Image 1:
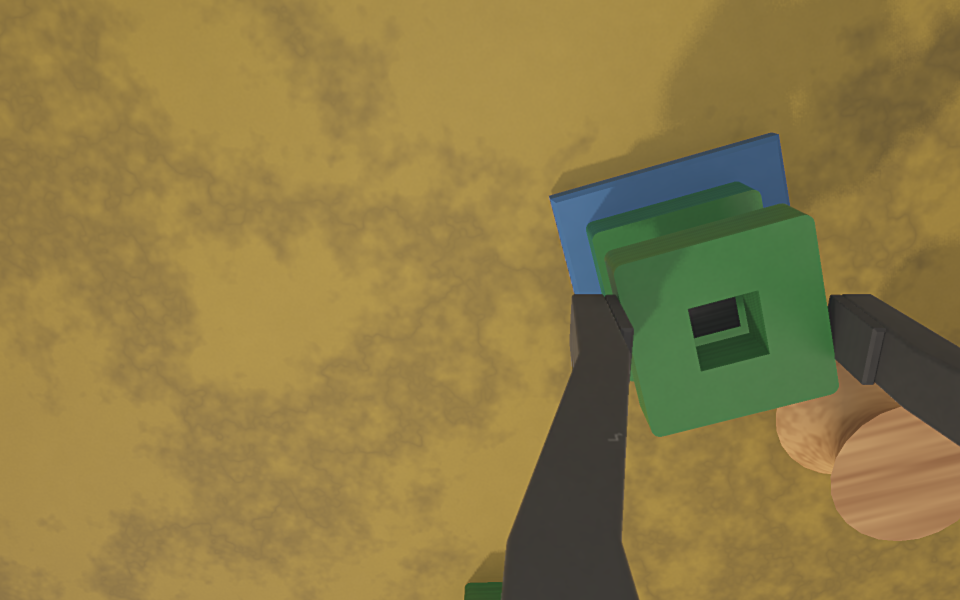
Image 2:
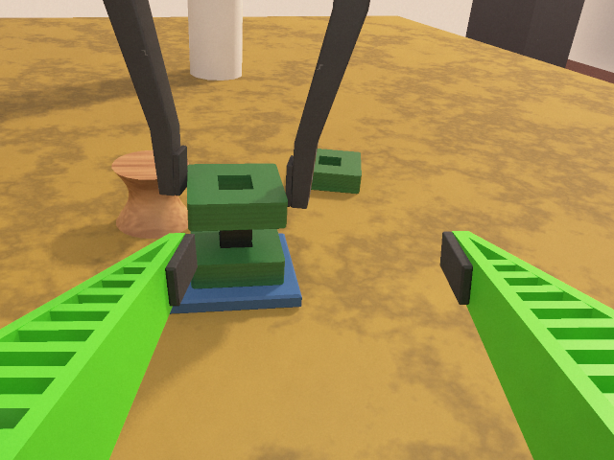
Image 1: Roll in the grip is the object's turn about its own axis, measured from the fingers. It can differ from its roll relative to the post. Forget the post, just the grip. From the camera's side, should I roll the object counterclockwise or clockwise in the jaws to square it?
clockwise
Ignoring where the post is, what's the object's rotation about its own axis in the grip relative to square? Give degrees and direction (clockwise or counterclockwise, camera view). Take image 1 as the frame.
16° counterclockwise
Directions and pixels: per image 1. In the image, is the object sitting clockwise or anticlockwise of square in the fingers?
anticlockwise
